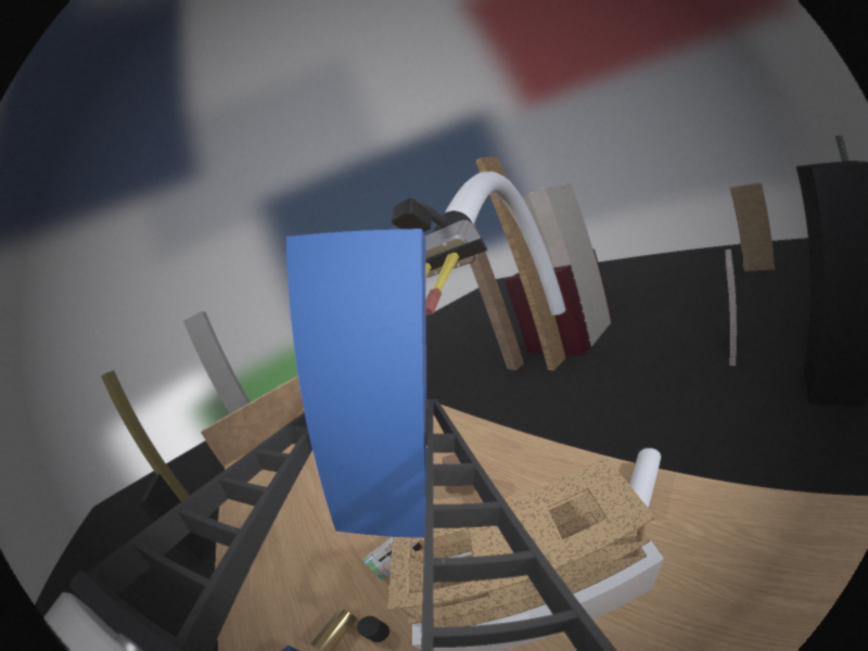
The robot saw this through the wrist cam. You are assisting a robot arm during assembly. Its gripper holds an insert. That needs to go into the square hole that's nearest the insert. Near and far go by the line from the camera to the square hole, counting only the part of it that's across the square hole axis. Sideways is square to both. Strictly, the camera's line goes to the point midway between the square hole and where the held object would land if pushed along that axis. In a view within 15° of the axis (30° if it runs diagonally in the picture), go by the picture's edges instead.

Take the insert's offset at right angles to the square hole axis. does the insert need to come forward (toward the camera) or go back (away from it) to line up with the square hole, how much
back, 7.8 mm
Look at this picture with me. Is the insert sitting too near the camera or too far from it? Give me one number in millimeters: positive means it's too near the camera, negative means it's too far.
+7.8 mm
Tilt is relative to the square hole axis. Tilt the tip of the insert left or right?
Right
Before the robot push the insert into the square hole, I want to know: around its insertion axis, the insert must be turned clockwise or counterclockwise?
Counterclockwise
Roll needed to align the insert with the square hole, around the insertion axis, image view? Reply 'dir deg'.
ccw 2
